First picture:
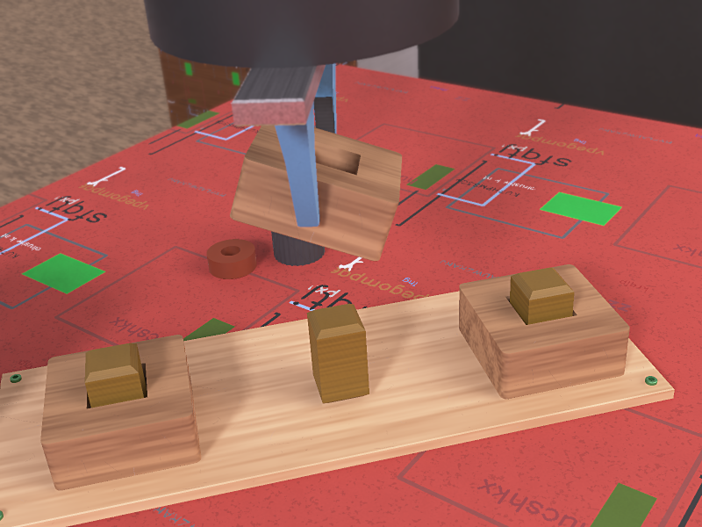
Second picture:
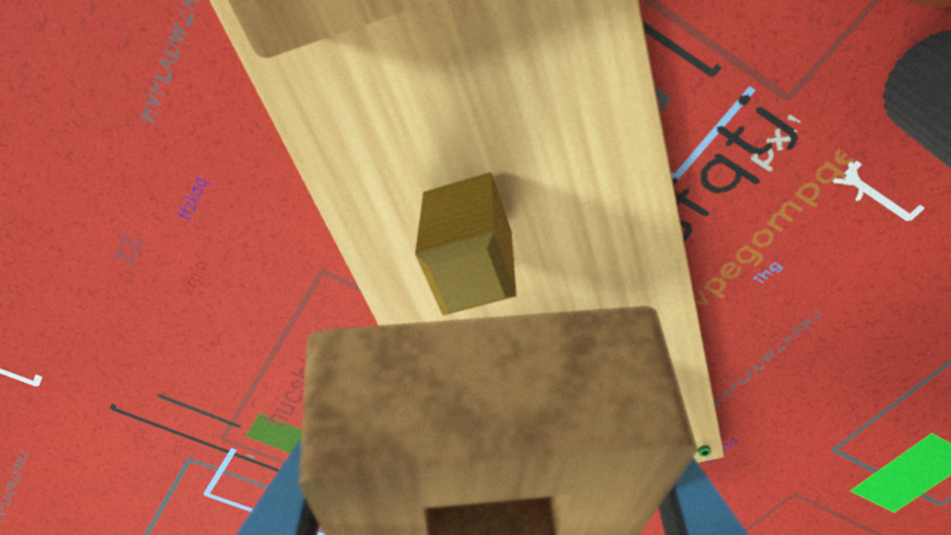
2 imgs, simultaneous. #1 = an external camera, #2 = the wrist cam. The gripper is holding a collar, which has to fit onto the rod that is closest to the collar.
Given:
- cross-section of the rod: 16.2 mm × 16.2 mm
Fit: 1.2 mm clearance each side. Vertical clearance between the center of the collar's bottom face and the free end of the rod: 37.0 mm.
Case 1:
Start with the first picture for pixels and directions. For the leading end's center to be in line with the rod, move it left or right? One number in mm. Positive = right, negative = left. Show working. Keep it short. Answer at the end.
Leading end at x=312, y=211, rod at x=335, y=316
Gap along the axis ≈ 37.0 mm
Pushed straight on, it lands at x=321, y=311
Its miss has a component of 13.1 px left
Scale that way ≈ 3.05 px/mm
Offset = 13.1 / 3.05 = 4.3 mm
So: 4.3
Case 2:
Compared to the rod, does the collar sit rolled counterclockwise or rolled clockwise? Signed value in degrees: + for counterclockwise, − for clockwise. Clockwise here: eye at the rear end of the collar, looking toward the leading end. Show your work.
Across its leading end, its midline runs from x=242, y=191 to x=382, y=232
Matched to the rod, that would run from x=241, y=200 to x=379, y=222
So it's rolled about 18° clockwise
So: -18
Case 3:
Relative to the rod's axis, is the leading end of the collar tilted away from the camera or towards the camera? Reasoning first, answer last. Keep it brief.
Leading end at x=312, y=211
10 mm back along its center line: x=321, y=182
If it were straight, that would be at x=310, y=182
The difference has a component of 0.6 px away from the camera
At about 1.41 px/mm, that's 0.6 / 1.41 = 0.4 mm
Its rear end leans asin(0.4 / 10) = 2° that way, so its leading end points towards the camera
So: towards
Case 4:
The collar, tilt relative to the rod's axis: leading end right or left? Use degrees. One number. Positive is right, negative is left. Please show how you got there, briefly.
Leading end at x=312, y=211
10 mm back along its center line: x=321, y=182
If it were straight, that would be at x=310, y=182
The difference has a component of 11.1 px right
At about 3.3 px/mm, that's 11.1 / 3.3 = 3.4 mm
Its rear end leans asin(3.4 / 10) = 20° that way, so its leading end points left
So: -20
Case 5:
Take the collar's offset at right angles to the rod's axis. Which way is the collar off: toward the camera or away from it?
Away from the camera, 3.4 mm.
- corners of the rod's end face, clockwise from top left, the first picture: x=313, y=310, x=349, y=303, x=357, y=323, x=320, y=330
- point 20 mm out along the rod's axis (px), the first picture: x=331, y=263
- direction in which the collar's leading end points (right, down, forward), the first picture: [-0.28, 0.86, 0.43]
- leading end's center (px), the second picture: x=481, y=397
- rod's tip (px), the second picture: x=466, y=281
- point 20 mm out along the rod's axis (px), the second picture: x=465, y=347
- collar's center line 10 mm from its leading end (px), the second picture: x=488, y=460
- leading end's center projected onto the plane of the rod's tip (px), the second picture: x=480, y=261
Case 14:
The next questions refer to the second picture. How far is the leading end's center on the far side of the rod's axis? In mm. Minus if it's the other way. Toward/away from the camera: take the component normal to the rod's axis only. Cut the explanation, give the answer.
-4.8
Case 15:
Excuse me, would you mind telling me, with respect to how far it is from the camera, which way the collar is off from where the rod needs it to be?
Too near the camera
